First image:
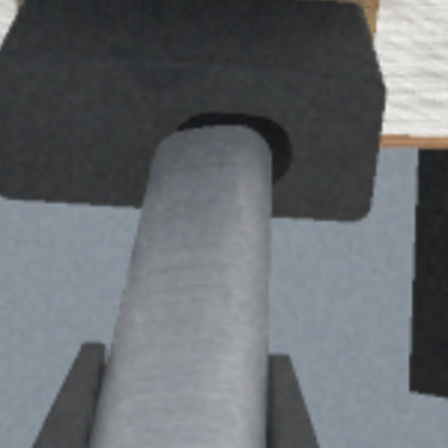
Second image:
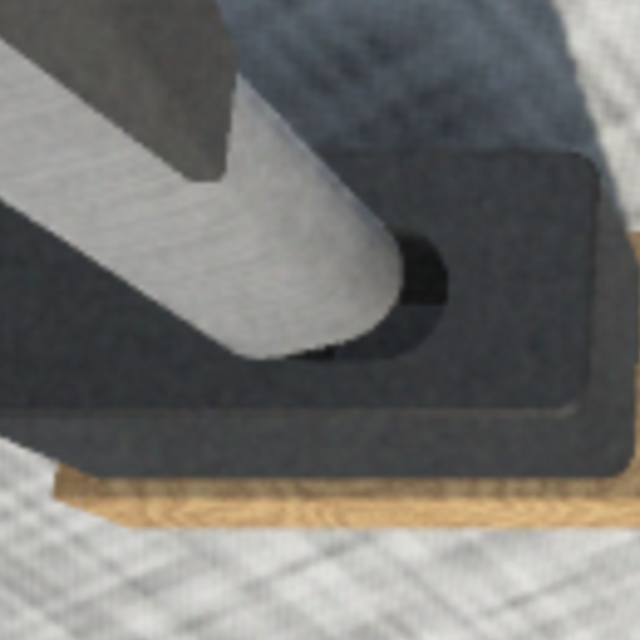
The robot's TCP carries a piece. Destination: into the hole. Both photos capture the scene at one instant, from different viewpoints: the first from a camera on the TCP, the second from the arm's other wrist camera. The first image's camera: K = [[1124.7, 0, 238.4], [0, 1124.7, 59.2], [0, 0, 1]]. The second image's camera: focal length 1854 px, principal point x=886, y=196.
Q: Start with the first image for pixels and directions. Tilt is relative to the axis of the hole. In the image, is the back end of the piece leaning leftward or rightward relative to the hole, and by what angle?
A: Leftward, 2°

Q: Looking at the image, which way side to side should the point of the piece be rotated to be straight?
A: Left
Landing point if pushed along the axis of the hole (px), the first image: x=213, y=151
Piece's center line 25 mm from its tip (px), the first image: x=201, y=248
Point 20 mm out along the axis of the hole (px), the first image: x=230, y=215

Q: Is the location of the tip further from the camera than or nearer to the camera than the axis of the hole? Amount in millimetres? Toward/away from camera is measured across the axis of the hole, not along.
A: 0.2 mm further
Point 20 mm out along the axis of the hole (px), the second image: x=283, y=230
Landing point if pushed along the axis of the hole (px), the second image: x=315, y=295

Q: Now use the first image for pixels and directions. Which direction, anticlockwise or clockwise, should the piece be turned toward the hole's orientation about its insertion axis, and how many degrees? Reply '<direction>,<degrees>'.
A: clockwise,14

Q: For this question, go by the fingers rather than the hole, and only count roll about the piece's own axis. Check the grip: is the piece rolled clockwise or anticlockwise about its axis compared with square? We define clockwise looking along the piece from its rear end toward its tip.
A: Anticlockwise

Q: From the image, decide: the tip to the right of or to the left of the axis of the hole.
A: Left

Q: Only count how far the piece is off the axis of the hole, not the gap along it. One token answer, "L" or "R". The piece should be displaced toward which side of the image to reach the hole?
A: R
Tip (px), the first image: x=212, y=163
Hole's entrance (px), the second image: x=346, y=291
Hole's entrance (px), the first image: x=231, y=151
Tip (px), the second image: x=302, y=284
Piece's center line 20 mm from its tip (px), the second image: x=224, y=219
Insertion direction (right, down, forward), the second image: [0.00, 0.32, 0.95]

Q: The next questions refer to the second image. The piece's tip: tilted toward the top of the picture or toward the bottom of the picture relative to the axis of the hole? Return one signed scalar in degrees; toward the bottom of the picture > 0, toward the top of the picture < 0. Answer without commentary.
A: 0
